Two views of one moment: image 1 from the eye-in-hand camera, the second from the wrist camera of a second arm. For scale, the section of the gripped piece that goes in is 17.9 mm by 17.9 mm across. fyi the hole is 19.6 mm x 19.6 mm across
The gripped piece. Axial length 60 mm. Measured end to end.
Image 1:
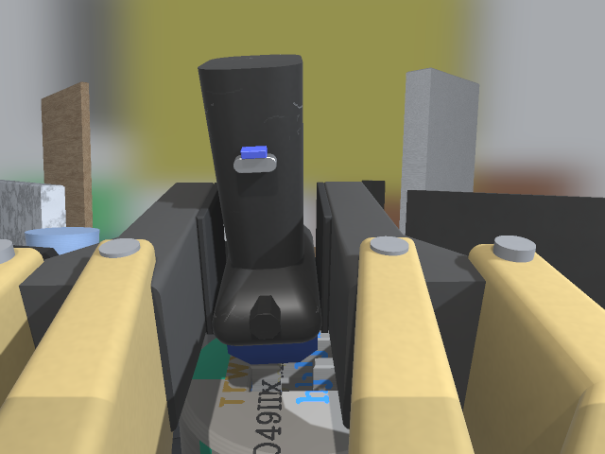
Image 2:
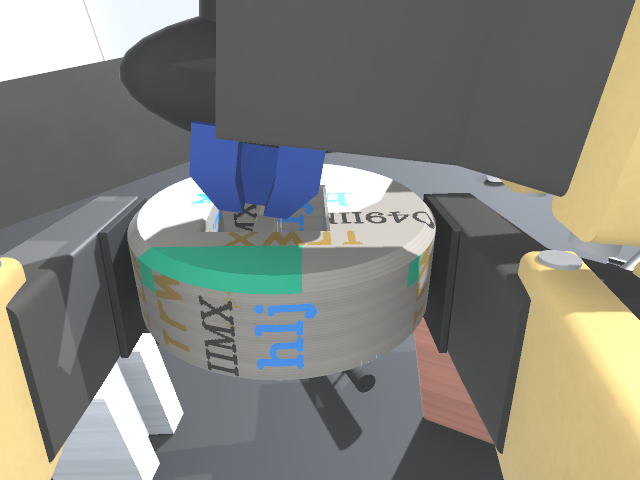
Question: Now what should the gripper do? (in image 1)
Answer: Tilt the gripped piece's rear end 3° right and 9° to the far side, pivoting on its tip. Move the gripped piece 5 mm right and 2 mm to the near side. Then guide it straight in.
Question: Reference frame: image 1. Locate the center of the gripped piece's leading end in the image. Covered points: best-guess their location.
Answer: (276, 347)
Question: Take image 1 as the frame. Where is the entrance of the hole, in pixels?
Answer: (296, 361)
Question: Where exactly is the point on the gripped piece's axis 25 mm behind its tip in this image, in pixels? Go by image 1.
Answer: (268, 248)
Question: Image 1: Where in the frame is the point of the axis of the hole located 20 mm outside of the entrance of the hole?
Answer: (296, 278)
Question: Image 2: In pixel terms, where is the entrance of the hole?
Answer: (268, 205)
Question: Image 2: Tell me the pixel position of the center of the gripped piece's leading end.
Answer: (256, 200)
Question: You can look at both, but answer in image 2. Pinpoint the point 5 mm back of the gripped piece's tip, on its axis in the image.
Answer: (259, 171)
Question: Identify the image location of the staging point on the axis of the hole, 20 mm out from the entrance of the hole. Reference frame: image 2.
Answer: (261, 85)
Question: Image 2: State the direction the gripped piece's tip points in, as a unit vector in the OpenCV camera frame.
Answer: [-0.16, 0.87, 0.47]
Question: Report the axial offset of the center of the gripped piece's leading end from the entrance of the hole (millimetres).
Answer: 3
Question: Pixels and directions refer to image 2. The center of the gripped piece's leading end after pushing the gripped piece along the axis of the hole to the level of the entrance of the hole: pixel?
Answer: (257, 216)
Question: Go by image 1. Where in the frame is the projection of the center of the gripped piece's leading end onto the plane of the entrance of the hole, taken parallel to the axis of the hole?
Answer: (276, 358)
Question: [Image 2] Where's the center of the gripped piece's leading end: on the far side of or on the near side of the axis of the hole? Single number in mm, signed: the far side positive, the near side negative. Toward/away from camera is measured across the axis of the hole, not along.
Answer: -4
